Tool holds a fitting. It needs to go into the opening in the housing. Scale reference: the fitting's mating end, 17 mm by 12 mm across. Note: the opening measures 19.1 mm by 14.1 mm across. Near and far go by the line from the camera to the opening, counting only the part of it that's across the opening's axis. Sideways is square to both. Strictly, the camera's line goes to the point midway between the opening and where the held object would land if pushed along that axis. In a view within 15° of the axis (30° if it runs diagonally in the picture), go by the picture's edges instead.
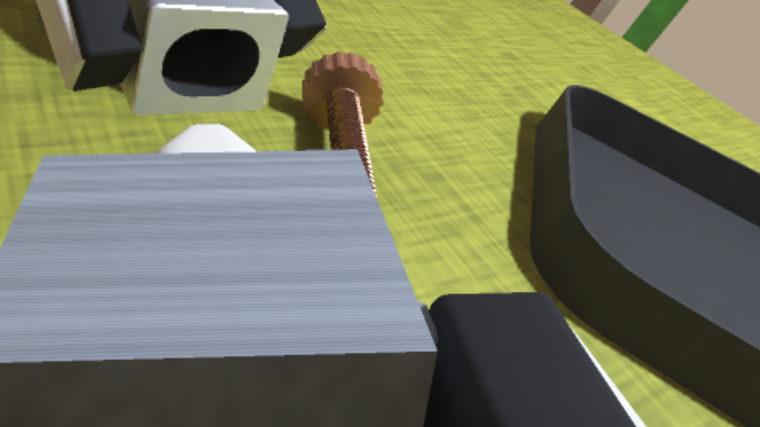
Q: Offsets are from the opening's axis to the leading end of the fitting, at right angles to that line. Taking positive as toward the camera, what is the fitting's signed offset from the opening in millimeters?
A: +4.6 mm

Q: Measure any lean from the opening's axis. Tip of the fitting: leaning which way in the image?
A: Right

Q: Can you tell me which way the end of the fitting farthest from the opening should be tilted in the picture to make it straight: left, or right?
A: Right

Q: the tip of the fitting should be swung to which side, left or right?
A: left

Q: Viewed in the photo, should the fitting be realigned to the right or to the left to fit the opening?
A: Right

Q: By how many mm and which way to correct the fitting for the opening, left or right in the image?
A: 7.4 mm right

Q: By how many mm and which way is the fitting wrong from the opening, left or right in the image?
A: 7.4 mm left

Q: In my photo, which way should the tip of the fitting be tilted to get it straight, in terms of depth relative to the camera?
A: Toward the camera

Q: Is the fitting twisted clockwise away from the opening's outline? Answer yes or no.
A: No

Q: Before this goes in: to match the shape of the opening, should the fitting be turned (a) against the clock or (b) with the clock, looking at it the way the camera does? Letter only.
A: b

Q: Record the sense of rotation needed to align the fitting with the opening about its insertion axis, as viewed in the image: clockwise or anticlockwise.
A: clockwise
